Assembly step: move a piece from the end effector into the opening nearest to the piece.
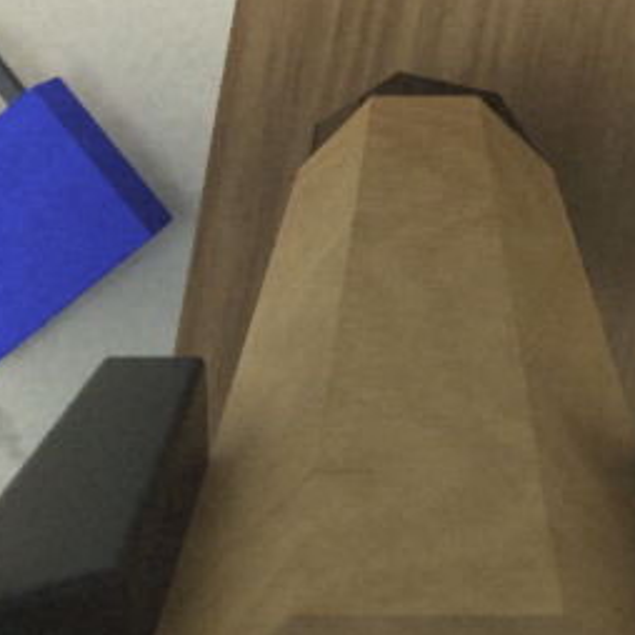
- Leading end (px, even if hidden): (425, 216)
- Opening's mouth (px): (425, 201)
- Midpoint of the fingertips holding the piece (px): (426, 532)
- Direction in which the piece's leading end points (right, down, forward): [0.01, -0.15, 0.99]
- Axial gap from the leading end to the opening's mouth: 7.9 mm
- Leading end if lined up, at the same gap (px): (411, 221)
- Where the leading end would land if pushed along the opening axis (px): (437, 196)
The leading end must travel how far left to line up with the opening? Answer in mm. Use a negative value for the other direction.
1.3
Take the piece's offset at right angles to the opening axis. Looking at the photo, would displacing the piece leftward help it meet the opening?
Yes
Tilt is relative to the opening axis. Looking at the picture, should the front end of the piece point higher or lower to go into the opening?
lower
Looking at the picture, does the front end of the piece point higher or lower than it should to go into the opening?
higher
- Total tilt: 9°
